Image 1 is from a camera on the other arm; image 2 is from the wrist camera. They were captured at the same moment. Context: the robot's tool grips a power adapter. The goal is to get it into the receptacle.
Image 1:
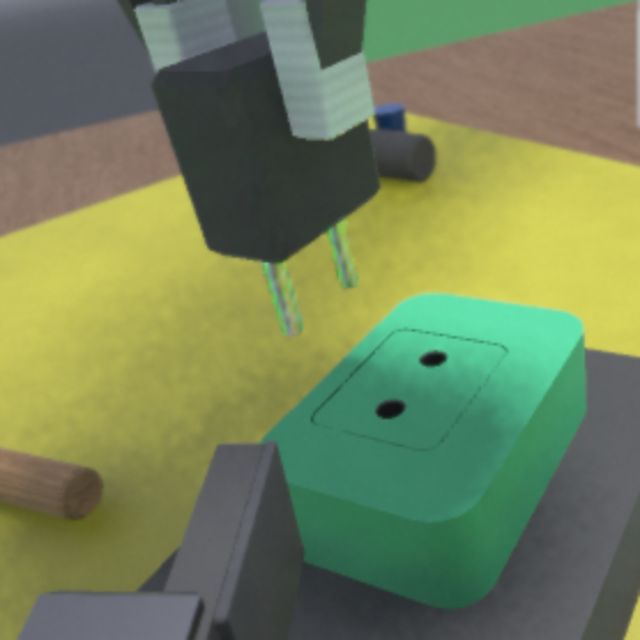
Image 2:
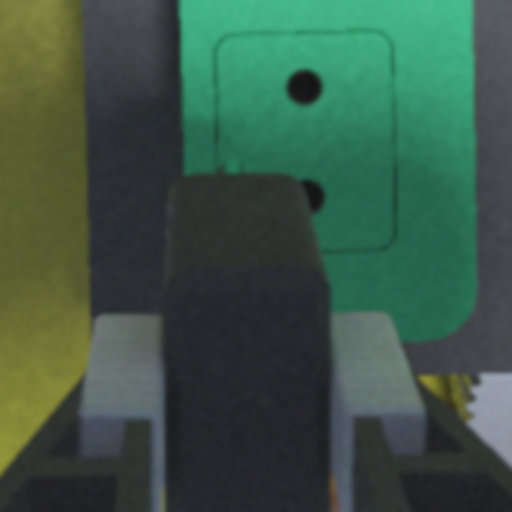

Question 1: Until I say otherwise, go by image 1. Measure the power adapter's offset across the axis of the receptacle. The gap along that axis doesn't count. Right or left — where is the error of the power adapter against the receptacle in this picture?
Left

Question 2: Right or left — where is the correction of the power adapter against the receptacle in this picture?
Right
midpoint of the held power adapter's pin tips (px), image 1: (322, 307)
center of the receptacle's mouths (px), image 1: (412, 382)
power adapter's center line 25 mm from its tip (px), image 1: (292, 190)
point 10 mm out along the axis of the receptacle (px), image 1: (405, 344)
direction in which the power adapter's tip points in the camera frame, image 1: [0.11, 0.82, 0.56]
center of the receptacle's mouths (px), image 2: (305, 142)
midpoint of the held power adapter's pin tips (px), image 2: (231, 234)
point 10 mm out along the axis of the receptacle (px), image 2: (311, 163)
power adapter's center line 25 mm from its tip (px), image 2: (238, 314)
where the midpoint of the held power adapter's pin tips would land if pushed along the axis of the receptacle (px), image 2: (227, 183)
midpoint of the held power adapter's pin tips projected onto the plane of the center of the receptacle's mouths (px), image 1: (344, 389)
